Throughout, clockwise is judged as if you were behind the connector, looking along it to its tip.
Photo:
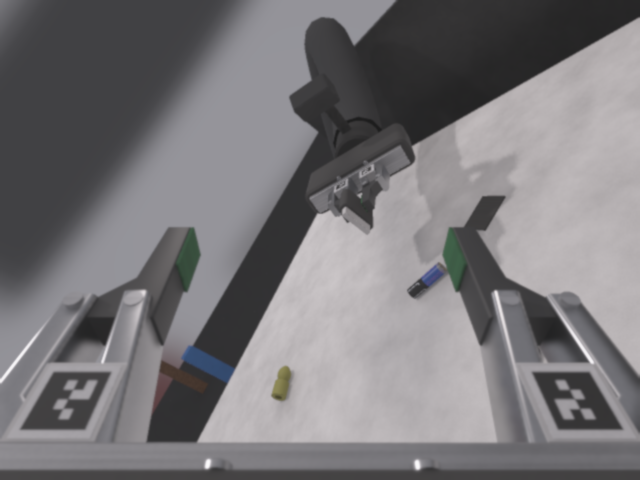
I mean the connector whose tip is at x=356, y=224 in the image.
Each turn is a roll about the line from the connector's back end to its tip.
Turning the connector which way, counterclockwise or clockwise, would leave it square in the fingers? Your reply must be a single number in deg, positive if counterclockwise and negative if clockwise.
17
